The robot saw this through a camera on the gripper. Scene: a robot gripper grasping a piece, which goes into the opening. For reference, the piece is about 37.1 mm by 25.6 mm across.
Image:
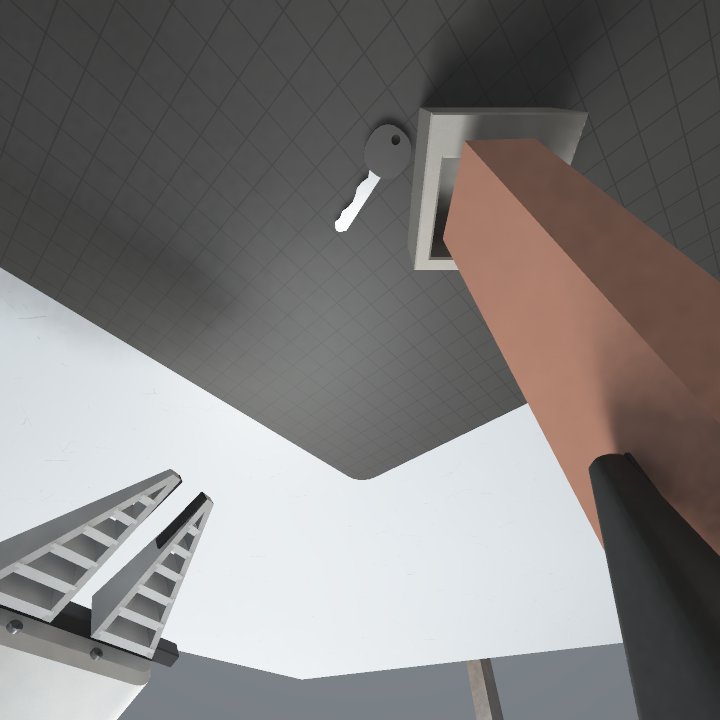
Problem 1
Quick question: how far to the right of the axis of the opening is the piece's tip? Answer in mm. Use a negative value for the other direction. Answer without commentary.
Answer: 2.0

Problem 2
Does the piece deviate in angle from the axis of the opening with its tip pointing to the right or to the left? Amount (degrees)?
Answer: Left, 8°

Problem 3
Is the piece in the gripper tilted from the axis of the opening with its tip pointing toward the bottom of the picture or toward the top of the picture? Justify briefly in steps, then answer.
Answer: Tip at (484, 193)
50 mm back along its center line: (544, 270)
If it were straight, that would be at (534, 239)
The difference has a component of 34.5 px toward the bottom of the picture
At about 3.6 px/mm, that's 34.5 / 3.6 = 9.6 mm
Its back end leans asin(9.6 / 50) = 11° that way, so its tip points toward the top of the picture
Final answer: Up

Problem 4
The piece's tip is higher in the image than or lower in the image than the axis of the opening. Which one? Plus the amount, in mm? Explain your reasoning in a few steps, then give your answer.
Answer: Tip at (484, 193), opening at (470, 212)
Gap along the axis ≈ 6.6 mm
Pushed straight in, it lands at (479, 189)
Its miss has a component of 23.5 px toward the top of the picture
Scale that way ≈ 2.65 px/mm
Offset = 23.5 / 2.65 = 8.9 mm
Final answer: Higher, 8.9 mm

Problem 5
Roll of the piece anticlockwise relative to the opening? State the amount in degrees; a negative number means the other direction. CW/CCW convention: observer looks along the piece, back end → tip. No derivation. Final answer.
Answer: 0
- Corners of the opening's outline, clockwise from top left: (444, 158), (517, 158), (491, 258), (430, 257)
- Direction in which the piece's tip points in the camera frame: [-0.13, -0.77, 0.63]
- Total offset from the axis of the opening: 9.1 mm
